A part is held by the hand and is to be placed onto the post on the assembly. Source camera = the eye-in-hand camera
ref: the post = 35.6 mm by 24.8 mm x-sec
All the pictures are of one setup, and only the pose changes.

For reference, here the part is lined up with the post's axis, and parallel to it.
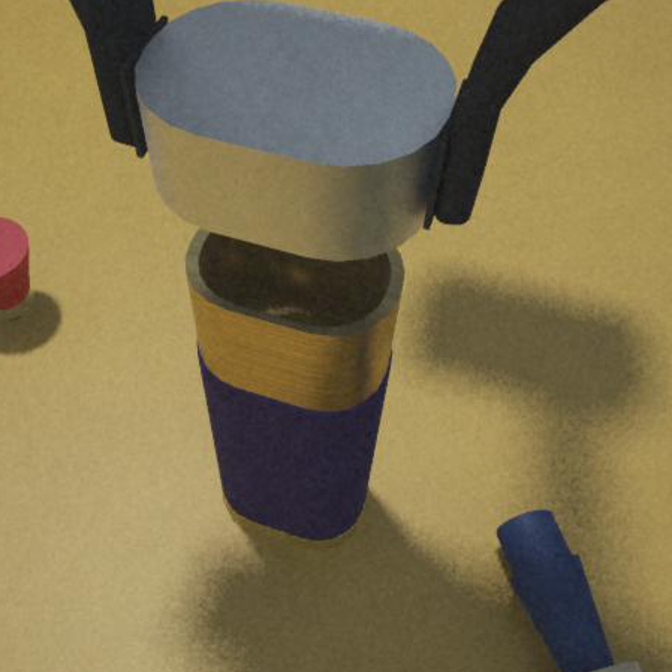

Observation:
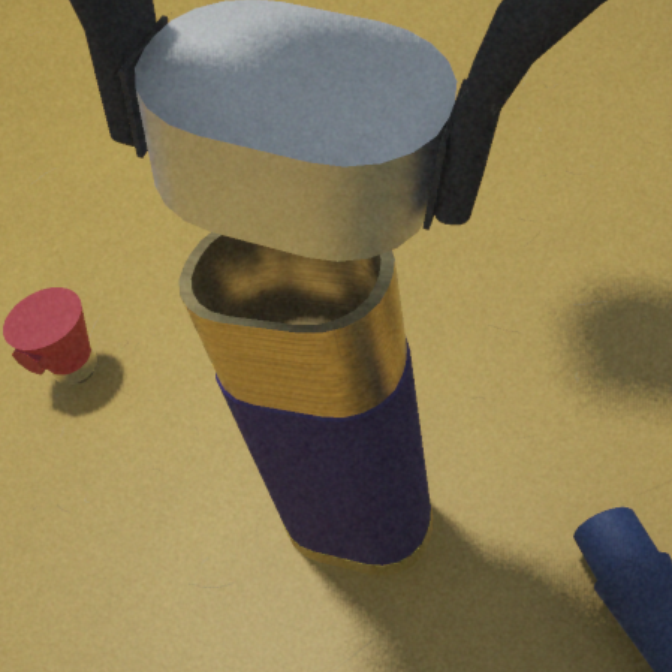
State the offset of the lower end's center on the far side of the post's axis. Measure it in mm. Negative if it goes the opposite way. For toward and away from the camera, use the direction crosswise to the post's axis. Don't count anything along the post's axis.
-1.5
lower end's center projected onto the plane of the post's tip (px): [317, 267]
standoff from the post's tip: 18.7 mm

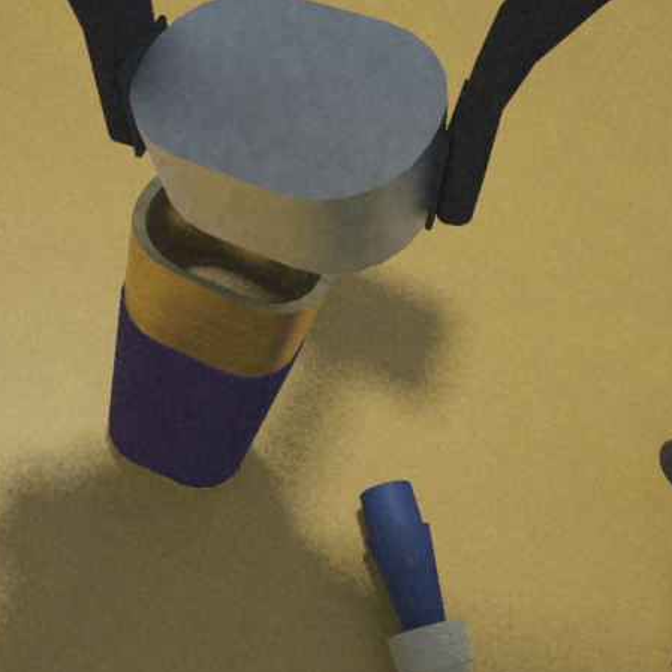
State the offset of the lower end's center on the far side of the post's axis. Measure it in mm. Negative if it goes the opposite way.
-4.3
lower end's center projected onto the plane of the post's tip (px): [264, 266]
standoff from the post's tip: 23.2 mm

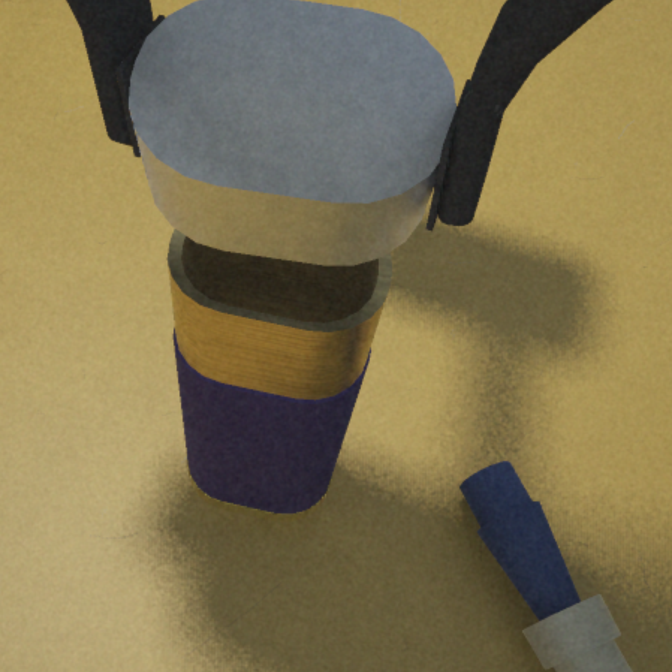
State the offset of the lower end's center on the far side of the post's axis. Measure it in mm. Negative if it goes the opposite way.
2.9
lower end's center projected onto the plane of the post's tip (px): [282, 243]
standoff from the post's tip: 16.8 mm

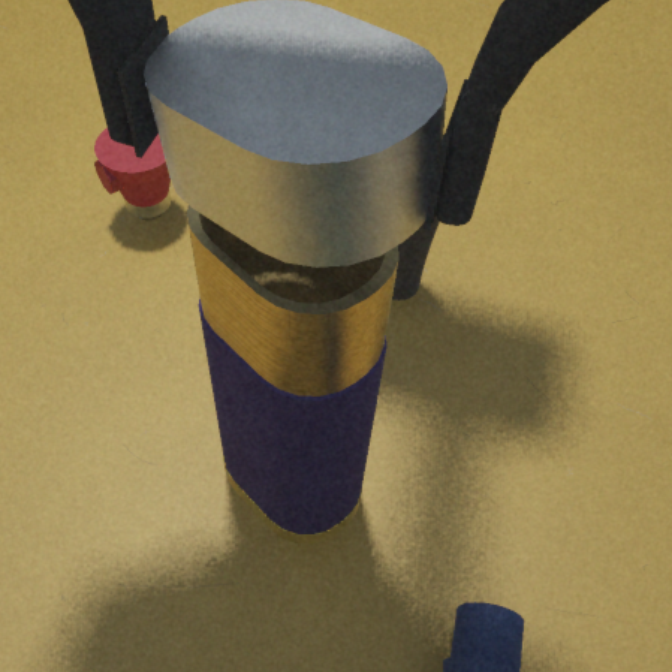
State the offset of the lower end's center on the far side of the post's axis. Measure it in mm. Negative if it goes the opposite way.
-1.7
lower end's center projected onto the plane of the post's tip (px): [299, 236]
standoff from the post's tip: 12.3 mm

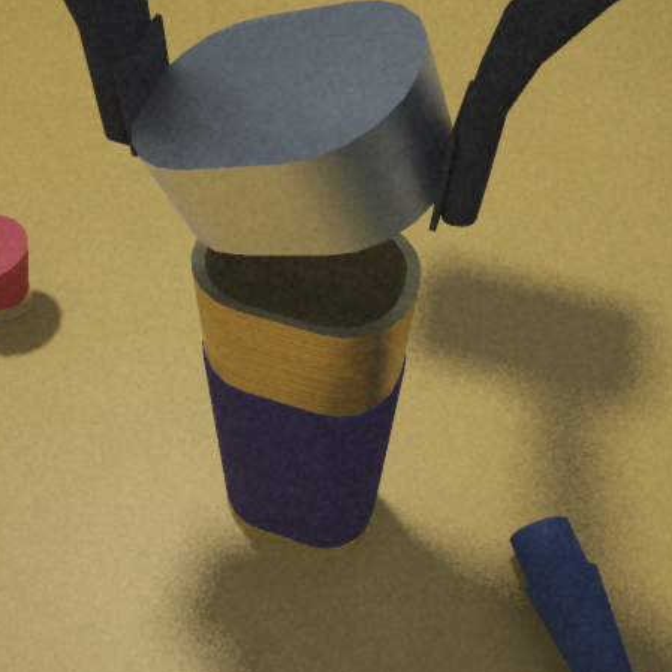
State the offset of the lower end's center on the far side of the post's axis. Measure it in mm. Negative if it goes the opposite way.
2.9
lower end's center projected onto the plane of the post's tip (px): [312, 248]
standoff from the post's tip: 14.9 mm

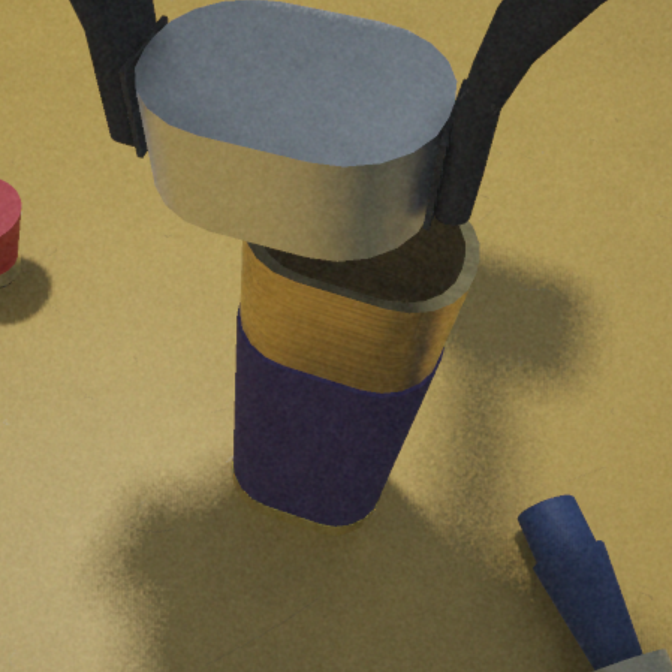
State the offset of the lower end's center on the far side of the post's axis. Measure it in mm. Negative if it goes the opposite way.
1.1
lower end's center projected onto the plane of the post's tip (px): [289, 216]
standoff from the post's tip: 8.7 mm
